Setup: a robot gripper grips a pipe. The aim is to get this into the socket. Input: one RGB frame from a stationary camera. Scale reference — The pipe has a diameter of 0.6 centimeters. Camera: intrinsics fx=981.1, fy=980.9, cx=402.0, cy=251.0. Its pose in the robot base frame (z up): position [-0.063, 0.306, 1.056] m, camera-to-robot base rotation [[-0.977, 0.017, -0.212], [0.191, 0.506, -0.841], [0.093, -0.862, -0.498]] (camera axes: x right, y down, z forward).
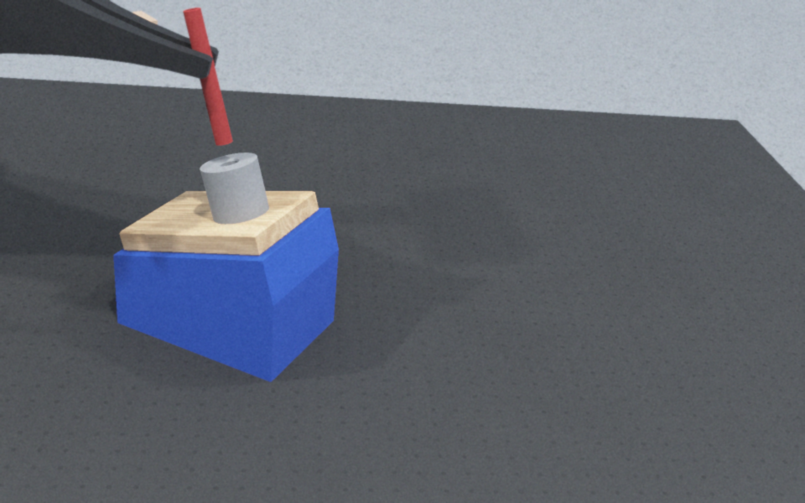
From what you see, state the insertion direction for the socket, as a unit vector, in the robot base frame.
[-0.23, 0.17, -0.96]
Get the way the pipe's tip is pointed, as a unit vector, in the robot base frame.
[-0.22, 0.17, -0.96]
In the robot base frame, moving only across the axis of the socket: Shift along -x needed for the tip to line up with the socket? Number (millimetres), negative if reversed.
-0.2
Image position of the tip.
(224, 142)
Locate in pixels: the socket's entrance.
(228, 162)
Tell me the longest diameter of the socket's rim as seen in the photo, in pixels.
18 px
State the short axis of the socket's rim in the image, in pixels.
5 px
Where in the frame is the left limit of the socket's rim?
(219, 164)
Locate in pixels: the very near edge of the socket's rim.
(229, 164)
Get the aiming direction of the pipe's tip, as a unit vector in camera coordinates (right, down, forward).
[0.16, 0.91, 0.39]
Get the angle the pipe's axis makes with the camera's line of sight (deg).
76°
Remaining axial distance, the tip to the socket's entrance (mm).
7.3 mm
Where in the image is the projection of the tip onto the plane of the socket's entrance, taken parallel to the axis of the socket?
(229, 162)
